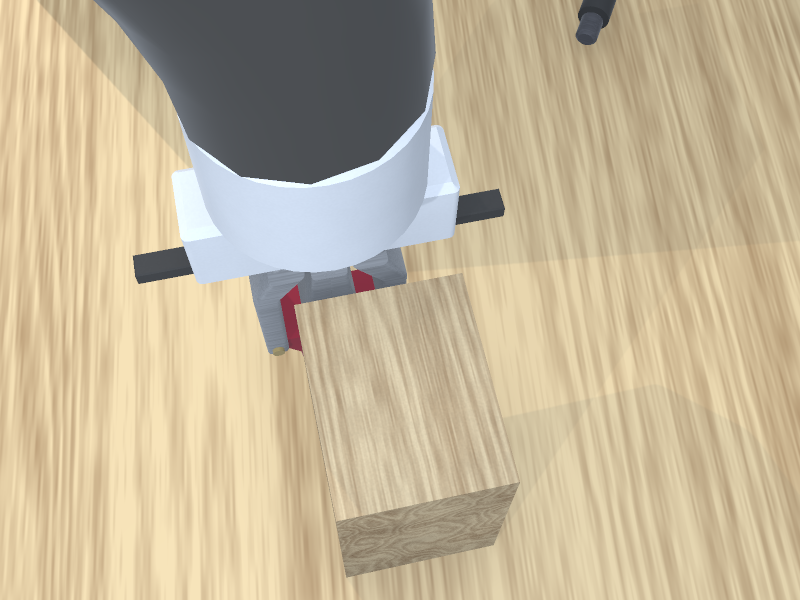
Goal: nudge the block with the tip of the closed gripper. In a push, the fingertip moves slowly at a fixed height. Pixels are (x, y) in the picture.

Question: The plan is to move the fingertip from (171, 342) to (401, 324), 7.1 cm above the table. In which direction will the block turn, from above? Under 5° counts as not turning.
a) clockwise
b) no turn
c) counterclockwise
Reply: a
